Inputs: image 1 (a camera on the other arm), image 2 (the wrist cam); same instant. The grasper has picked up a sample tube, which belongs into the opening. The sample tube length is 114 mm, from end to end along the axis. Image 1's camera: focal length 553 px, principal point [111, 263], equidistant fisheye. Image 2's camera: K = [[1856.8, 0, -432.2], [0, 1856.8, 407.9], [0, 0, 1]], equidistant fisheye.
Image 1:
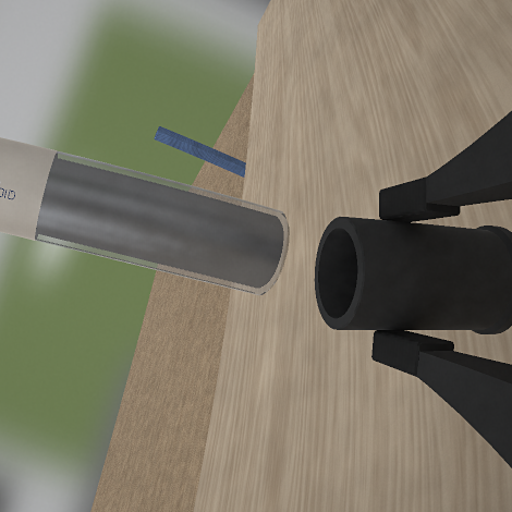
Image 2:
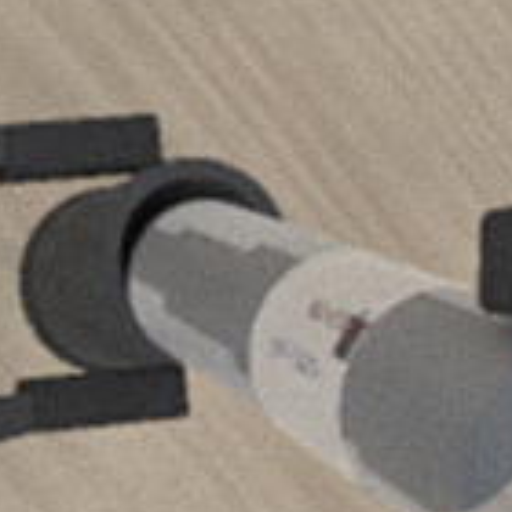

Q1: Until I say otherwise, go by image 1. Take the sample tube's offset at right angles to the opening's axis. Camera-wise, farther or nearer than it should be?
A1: Nearer
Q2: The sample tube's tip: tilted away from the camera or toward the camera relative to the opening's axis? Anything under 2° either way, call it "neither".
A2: neither
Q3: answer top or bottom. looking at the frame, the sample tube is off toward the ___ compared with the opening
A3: top
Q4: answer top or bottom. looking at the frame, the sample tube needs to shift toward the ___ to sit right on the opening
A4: bottom
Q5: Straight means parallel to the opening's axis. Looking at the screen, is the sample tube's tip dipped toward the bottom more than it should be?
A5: Yes
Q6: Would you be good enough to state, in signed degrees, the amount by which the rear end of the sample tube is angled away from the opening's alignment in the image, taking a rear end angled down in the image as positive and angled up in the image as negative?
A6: -11°
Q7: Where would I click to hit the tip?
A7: [272, 253]
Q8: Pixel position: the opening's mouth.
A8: [336, 273]
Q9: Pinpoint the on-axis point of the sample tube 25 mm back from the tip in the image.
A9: [177, 228]
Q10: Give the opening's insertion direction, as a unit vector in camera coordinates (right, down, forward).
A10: [1.00, 0.05, 0.05]
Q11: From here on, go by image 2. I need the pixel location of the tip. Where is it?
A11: [203, 279]
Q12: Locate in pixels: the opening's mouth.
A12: [197, 258]
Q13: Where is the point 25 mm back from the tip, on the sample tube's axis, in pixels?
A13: [257, 306]
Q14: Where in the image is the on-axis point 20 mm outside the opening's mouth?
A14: [236, 247]
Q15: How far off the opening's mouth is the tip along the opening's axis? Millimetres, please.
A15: 21 mm
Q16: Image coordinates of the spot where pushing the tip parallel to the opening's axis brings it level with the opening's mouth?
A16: [164, 288]
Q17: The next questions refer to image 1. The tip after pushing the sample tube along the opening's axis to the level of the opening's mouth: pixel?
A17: [346, 257]
